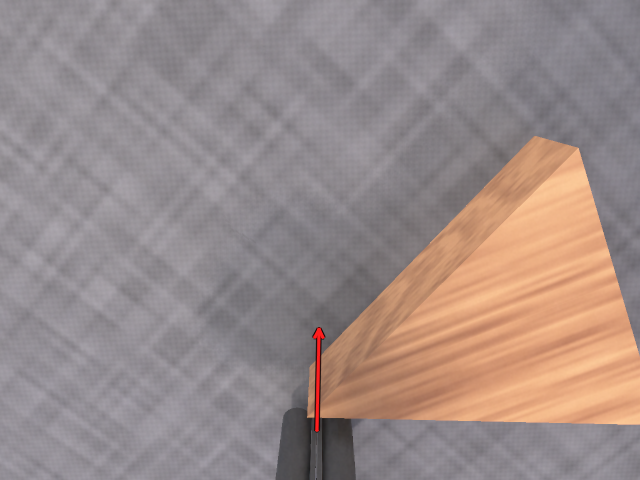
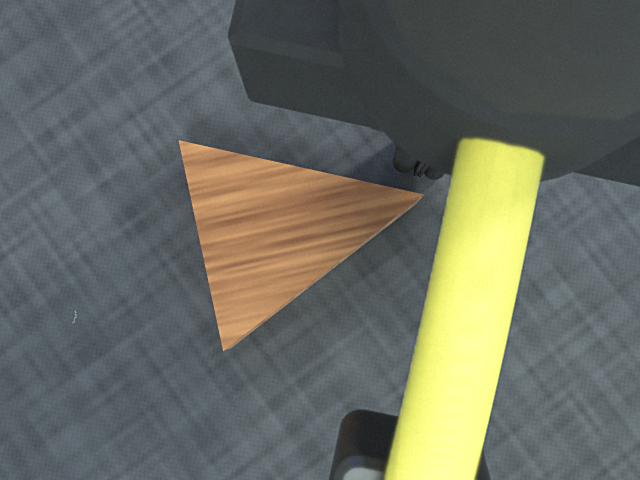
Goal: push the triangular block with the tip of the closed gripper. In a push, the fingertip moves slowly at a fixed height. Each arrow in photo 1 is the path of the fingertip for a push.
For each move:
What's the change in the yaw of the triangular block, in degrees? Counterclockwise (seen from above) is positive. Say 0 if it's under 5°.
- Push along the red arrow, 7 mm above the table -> -23
